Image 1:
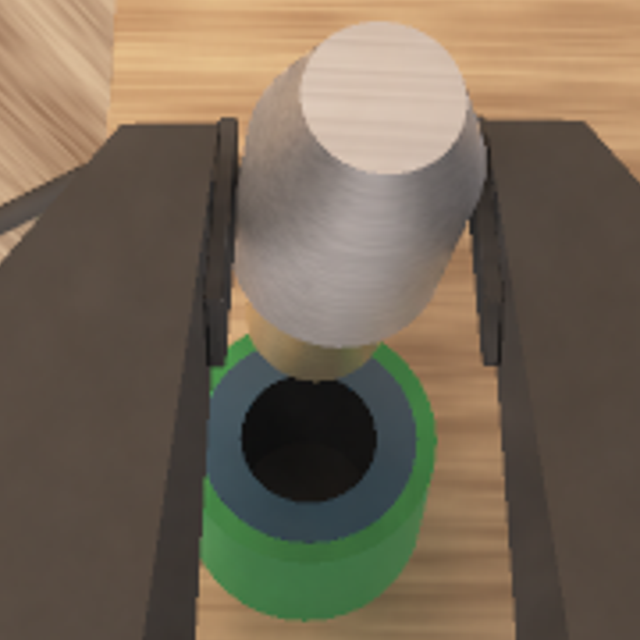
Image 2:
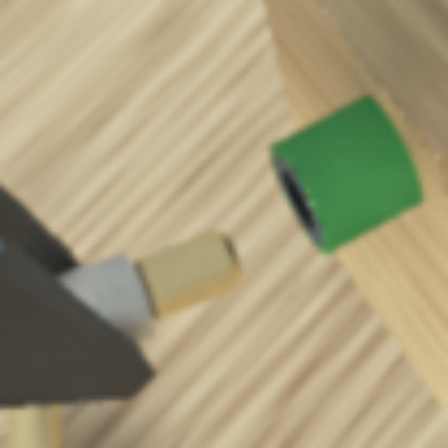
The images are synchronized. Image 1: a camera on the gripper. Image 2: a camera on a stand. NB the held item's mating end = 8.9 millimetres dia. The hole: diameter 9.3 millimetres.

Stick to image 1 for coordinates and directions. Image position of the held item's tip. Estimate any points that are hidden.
[313, 320]

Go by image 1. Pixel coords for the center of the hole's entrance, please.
[308, 437]

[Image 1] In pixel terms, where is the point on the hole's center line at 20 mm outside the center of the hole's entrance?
[314, 323]

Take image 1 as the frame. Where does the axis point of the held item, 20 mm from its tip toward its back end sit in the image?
[349, 205]

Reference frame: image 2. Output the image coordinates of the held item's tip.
[233, 255]

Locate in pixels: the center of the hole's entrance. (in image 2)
[298, 200]

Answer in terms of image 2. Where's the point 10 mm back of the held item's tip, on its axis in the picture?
[165, 283]

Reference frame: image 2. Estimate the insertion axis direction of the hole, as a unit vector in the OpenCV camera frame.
[0.83, -0.40, 0.39]

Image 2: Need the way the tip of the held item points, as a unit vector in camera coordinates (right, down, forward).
[0.87, -0.30, 0.39]

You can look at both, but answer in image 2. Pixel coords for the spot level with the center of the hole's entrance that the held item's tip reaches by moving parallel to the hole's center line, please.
[302, 217]

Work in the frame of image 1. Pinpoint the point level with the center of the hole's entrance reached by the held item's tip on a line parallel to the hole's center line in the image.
[310, 381]

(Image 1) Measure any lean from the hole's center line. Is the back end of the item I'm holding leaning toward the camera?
Yes.

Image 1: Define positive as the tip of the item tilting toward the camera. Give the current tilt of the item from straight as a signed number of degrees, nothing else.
-4

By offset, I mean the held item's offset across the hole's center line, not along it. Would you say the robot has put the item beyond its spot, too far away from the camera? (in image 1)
Yes

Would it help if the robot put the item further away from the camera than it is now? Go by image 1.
No

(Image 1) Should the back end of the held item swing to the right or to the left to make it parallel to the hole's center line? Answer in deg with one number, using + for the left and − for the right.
5

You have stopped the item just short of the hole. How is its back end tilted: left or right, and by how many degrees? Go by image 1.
Right, 5°
